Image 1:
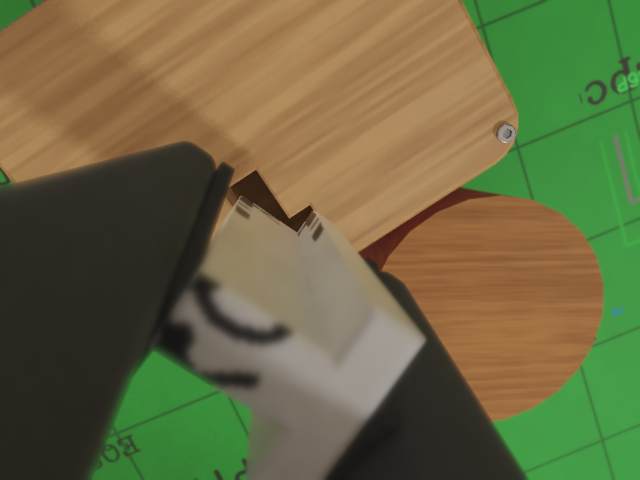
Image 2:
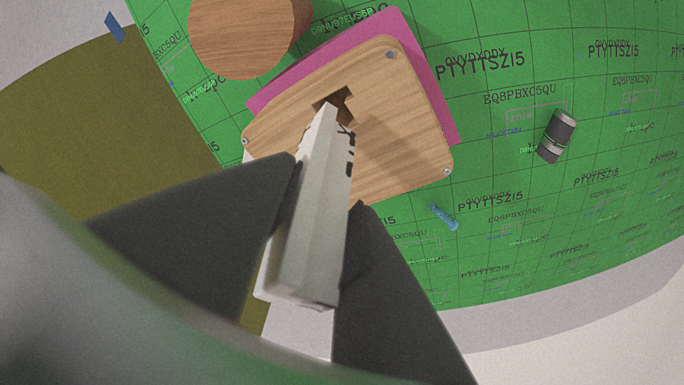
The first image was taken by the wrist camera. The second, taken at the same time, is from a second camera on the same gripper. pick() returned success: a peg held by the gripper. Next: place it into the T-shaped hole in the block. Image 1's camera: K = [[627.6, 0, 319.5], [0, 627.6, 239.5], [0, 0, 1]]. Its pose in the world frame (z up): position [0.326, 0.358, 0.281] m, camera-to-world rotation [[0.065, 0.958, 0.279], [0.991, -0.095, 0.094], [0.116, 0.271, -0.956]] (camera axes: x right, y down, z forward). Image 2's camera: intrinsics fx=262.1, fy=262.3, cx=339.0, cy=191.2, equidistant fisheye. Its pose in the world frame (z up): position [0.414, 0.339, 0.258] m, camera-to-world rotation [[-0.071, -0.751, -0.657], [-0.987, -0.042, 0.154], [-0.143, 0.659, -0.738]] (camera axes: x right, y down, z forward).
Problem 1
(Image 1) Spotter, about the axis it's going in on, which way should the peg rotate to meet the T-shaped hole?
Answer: Clockwise
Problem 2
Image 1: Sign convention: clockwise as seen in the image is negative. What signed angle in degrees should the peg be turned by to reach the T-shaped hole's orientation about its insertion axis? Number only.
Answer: -22
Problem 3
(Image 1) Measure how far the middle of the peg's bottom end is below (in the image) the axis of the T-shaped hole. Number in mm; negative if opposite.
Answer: 0.0
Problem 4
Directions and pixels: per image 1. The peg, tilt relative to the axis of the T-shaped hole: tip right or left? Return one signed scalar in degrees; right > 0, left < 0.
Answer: 2
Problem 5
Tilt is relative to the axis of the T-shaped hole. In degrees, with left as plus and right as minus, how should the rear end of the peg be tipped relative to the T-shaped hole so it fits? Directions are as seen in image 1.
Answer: -2°
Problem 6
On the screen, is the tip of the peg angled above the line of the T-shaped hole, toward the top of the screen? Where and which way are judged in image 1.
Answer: No
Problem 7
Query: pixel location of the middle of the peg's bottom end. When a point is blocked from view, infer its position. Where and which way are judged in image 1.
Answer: (270, 237)
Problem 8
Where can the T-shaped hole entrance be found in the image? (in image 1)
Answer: (264, 218)
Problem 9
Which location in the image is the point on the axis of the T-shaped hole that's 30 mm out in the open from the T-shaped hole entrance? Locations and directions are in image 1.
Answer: (269, 257)
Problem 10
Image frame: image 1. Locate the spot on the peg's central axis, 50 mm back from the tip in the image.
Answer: (270, 296)
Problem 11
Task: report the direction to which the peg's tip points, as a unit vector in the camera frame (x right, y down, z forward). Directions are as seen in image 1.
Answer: [-0.08, -0.16, 0.98]
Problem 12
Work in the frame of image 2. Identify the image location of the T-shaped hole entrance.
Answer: (339, 112)
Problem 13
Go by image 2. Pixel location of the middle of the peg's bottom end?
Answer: (333, 127)
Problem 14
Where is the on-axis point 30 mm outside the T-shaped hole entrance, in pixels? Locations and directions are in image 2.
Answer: (329, 143)
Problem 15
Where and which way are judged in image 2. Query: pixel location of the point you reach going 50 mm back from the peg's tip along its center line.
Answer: (313, 219)
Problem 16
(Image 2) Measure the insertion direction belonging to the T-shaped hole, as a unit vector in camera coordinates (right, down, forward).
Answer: [0.14, -0.66, 0.74]
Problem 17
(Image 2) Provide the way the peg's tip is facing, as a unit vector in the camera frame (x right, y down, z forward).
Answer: [0.10, -0.75, 0.66]
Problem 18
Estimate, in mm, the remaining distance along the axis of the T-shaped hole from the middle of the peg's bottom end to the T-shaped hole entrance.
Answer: 16.2 mm
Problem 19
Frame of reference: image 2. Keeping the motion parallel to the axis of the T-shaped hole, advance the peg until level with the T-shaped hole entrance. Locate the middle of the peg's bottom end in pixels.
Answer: (338, 112)
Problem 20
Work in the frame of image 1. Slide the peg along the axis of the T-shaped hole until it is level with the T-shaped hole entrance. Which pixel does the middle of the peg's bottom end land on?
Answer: (267, 218)
